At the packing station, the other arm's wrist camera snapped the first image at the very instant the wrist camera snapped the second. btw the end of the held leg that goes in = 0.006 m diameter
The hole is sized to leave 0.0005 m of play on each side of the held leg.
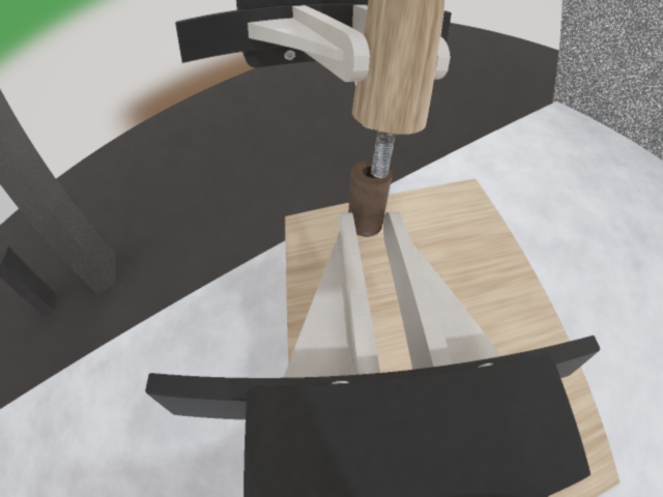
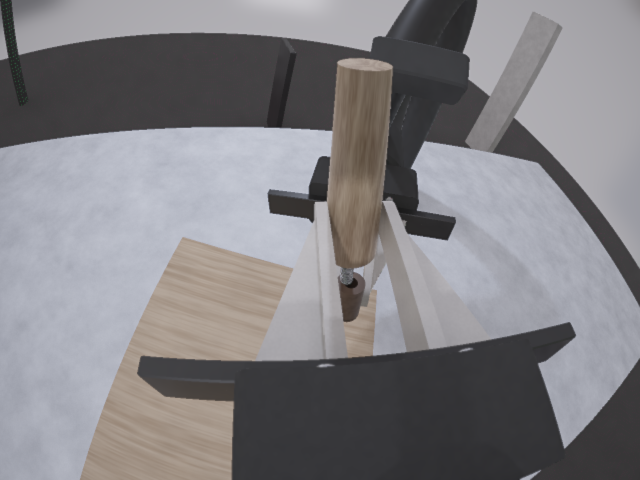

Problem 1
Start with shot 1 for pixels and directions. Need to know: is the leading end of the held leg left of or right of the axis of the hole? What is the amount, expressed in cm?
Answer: 0.3 cm right
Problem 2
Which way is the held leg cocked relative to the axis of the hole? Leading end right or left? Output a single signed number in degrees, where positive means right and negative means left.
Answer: -1
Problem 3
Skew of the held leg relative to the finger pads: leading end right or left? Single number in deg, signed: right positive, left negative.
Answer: -1
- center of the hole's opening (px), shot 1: (371, 172)
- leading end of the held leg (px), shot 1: (379, 173)
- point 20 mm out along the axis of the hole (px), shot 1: (378, 121)
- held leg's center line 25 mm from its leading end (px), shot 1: (390, 109)
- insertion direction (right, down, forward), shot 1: [-0.02, 0.65, 0.76]
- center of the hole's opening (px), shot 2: (351, 282)
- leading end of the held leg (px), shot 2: (346, 280)
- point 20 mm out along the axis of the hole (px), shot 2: (355, 255)
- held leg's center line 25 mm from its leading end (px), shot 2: (350, 244)
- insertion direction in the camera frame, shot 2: [-0.02, 0.70, 0.71]
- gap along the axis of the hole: 0.0 cm
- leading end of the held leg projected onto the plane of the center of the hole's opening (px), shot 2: (346, 280)
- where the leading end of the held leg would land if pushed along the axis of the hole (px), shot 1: (379, 173)
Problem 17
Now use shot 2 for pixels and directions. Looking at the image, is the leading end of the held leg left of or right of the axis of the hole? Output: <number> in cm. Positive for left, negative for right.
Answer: 0.2
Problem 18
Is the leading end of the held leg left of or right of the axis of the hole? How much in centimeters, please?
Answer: 0.2 cm left
